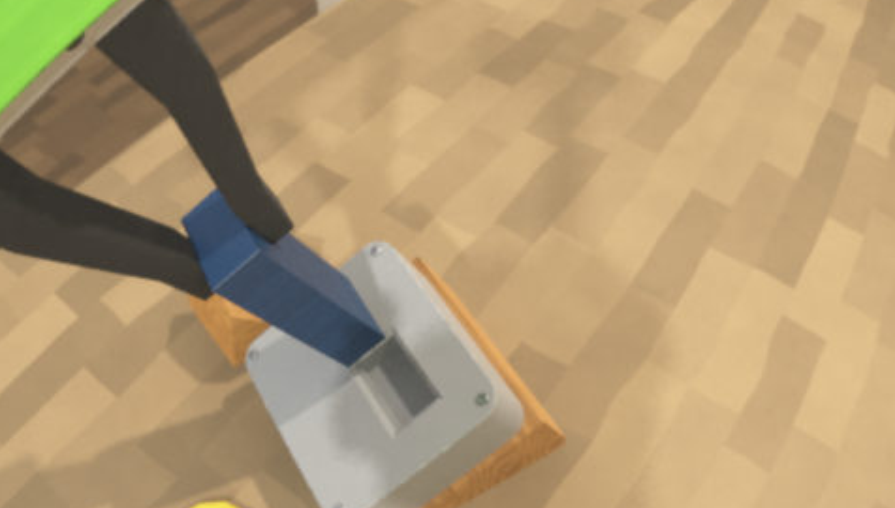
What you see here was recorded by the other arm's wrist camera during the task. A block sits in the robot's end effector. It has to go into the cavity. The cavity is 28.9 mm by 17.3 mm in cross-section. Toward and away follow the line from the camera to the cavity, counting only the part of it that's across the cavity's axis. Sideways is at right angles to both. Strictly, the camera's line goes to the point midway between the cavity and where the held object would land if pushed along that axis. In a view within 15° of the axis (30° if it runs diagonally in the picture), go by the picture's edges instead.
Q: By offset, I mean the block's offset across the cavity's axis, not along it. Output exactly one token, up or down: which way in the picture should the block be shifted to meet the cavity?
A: down
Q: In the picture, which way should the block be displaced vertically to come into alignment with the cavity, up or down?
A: Down
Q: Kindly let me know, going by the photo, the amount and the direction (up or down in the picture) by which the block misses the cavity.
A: Up, 9 mm
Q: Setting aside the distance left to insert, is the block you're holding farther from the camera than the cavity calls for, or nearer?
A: Farther
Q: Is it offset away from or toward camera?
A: Away
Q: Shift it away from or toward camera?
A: Toward
